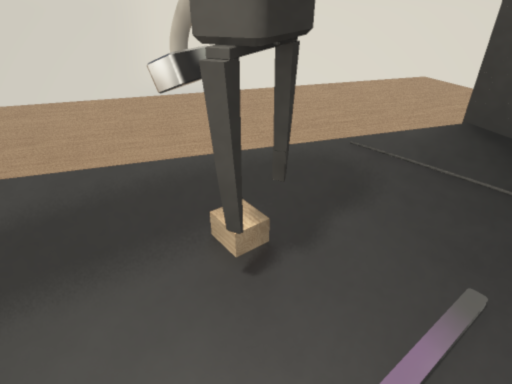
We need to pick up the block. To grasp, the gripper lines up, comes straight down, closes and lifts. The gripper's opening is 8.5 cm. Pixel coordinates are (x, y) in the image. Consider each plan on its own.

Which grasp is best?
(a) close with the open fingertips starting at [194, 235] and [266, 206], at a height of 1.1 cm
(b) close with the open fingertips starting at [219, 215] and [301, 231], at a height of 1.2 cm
(a)

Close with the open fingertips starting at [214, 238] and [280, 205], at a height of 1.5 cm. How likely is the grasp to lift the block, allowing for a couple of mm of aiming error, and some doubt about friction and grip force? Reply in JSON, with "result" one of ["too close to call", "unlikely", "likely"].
{"result": "likely"}

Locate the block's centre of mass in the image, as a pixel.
[239, 226]

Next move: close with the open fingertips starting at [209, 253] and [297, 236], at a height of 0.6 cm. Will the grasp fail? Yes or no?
Yes

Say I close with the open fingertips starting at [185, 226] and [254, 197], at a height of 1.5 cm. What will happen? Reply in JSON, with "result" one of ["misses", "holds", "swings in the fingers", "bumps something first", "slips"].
{"result": "misses"}

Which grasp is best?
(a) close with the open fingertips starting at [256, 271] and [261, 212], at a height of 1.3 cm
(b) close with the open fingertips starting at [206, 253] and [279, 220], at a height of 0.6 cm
(b)

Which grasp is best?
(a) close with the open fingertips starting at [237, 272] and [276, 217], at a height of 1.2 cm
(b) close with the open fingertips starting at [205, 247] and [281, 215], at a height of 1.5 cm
(b)
